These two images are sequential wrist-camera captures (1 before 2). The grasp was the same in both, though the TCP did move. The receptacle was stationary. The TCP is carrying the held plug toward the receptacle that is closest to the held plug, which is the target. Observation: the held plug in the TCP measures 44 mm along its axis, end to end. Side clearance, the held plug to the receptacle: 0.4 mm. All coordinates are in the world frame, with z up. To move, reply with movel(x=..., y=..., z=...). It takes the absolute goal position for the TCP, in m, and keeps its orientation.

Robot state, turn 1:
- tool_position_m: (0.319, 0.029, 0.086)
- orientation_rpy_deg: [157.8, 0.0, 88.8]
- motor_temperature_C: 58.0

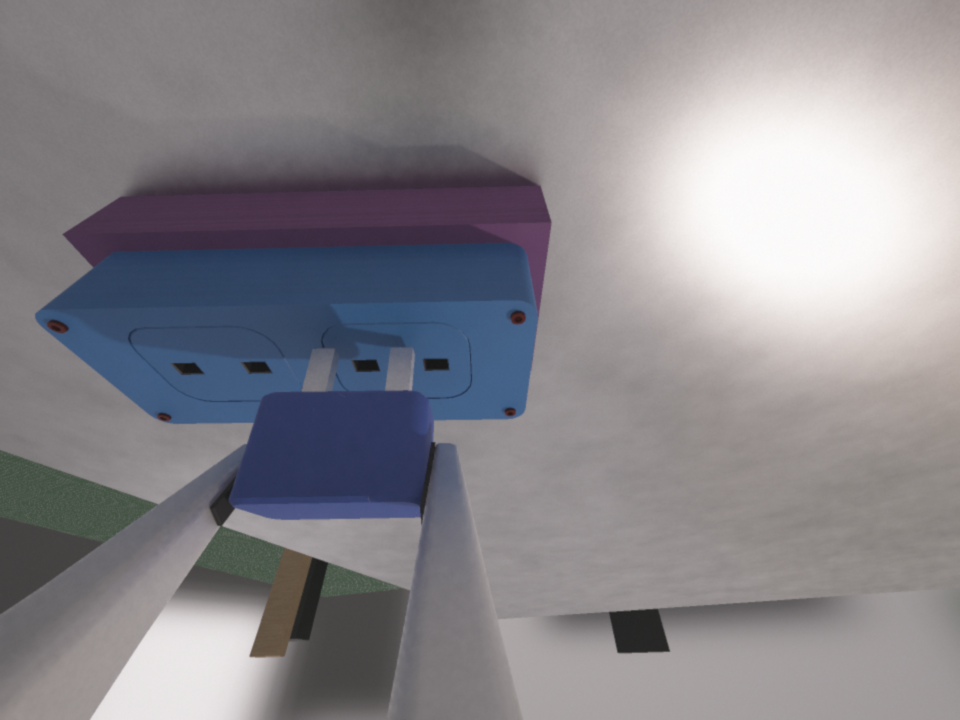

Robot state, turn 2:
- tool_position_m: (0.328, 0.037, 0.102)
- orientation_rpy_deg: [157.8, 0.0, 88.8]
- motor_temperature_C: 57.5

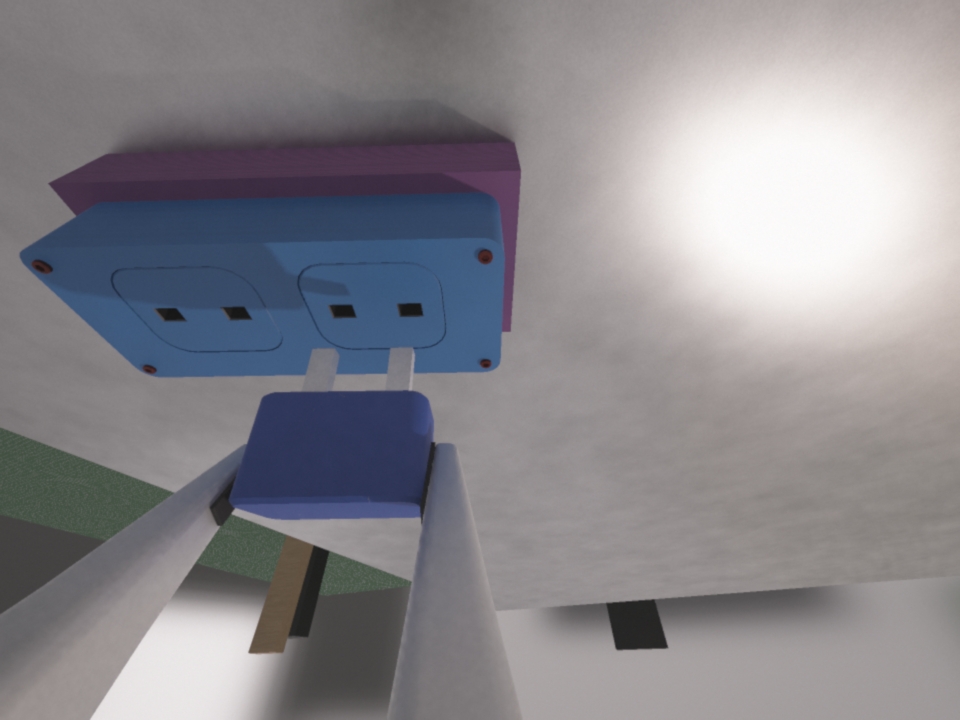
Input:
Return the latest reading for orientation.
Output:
[157.8, 0.0, 88.8]

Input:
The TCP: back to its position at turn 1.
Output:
movel(x=0.319, y=0.029, z=0.086)
